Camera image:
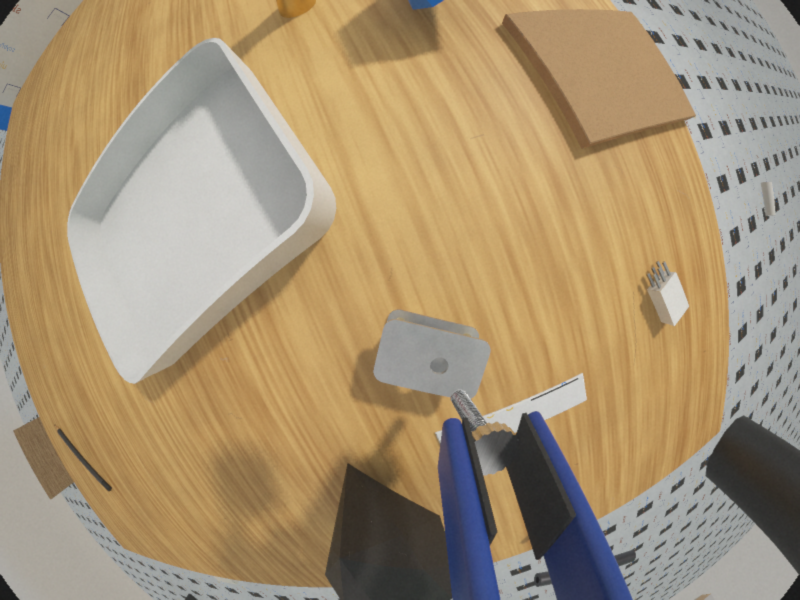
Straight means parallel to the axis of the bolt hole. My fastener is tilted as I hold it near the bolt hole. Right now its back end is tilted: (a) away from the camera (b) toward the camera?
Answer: a
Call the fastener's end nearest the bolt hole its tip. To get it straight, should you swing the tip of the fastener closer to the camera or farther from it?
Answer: farther
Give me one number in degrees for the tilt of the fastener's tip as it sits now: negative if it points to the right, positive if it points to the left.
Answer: +7°
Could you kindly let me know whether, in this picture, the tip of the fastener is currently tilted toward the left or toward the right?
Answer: The tip is tilted toward the left.
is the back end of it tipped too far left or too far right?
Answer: right
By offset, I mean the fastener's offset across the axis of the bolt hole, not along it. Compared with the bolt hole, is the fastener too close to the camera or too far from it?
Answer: Too far
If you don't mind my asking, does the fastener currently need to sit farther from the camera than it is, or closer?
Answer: closer
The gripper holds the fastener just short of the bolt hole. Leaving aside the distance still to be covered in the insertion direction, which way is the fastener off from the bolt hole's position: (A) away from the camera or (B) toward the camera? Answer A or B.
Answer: A
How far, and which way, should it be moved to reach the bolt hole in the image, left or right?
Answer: 3.8 mm left
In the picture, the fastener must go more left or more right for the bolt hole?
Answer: More left
